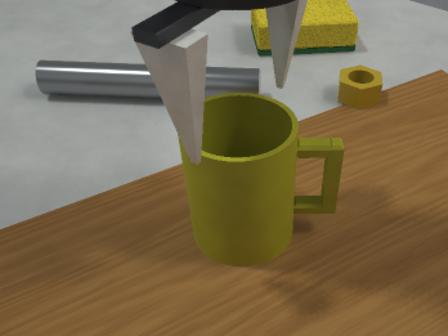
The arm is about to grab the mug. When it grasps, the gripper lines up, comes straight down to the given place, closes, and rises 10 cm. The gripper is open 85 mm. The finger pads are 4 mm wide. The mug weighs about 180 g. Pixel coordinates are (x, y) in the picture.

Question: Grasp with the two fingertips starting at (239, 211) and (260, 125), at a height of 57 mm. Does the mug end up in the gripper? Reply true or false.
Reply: true
